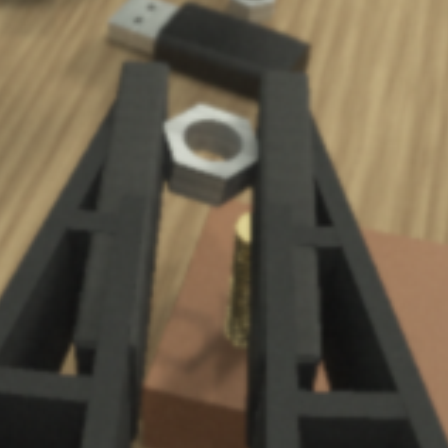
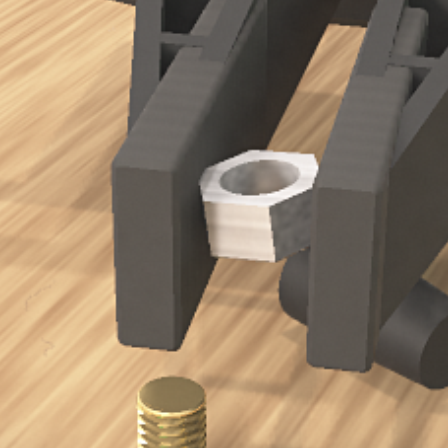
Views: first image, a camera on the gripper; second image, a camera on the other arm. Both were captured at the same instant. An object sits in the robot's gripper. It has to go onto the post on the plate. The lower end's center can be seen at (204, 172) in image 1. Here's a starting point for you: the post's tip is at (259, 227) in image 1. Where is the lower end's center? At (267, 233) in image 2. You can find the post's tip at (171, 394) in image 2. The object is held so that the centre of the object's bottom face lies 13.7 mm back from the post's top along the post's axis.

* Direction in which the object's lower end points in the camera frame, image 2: [0.09, 0.87, 0.49]
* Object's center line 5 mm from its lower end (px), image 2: (259, 178)
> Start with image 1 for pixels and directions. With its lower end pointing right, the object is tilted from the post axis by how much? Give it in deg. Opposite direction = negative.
-7.8
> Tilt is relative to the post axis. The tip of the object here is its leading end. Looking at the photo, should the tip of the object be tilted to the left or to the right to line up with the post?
To the right.
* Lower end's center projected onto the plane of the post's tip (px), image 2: (264, 374)
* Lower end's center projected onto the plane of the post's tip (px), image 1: (199, 252)
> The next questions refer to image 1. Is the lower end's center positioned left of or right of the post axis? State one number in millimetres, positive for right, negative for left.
-6.9
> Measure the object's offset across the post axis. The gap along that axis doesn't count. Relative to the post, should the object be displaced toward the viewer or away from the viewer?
Away from the viewer
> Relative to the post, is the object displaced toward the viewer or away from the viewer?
Toward the viewer
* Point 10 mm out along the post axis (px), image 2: (169, 291)
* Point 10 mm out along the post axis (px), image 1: (266, 171)
